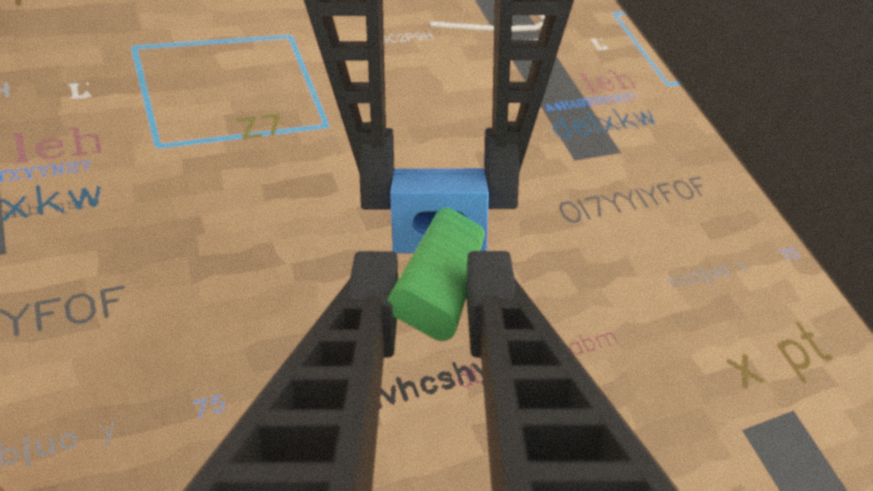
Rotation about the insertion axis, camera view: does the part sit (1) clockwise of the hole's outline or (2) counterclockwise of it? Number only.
1
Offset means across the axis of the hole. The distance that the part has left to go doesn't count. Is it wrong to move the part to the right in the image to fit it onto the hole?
Yes
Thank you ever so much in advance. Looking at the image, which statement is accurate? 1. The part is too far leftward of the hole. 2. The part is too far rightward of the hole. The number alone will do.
2
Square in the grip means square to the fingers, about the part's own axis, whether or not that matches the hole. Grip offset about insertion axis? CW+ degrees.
+29.0°
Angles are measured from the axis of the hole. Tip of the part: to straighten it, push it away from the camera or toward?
Toward
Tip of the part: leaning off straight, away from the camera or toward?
Away
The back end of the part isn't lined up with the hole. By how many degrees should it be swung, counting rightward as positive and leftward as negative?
+8.3°
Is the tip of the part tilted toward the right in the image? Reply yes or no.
yes
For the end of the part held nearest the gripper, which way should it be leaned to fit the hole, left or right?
right
